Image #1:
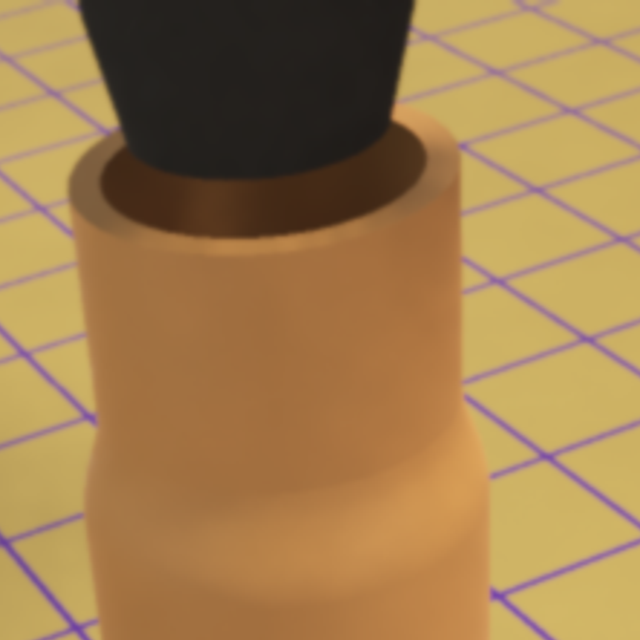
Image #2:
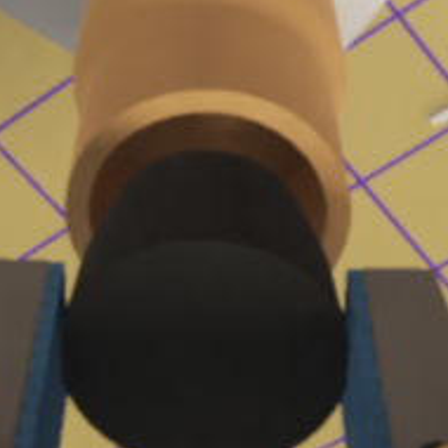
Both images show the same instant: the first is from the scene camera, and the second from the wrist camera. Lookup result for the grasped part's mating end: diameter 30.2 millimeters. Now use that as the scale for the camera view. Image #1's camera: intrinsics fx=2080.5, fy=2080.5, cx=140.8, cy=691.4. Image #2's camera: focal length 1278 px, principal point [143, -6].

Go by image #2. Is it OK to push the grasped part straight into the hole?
Yes. It's lined up and straight, so push it straight in.
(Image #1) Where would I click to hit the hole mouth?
[262, 166]
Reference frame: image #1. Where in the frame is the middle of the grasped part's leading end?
[257, 124]
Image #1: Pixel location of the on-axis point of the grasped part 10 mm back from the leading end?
[250, 17]
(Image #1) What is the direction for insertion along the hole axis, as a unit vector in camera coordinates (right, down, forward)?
[0.10, 0.79, 0.61]
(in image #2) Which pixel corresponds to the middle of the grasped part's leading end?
[205, 233]
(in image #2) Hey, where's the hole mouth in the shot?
[207, 215]
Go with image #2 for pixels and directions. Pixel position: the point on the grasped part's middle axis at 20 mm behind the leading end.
[204, 339]
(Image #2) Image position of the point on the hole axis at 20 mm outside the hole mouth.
[206, 315]
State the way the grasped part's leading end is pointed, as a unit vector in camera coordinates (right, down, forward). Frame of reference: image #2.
[0.05, -0.42, 0.91]
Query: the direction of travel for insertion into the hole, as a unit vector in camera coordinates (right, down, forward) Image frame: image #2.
[0.05, -0.42, 0.91]
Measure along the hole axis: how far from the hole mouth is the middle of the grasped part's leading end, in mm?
4 mm
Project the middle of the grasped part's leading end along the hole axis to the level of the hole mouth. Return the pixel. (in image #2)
[206, 214]
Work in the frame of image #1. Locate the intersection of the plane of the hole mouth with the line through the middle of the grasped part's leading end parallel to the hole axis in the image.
[260, 166]
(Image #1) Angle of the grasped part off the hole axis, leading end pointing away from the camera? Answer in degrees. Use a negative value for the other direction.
0
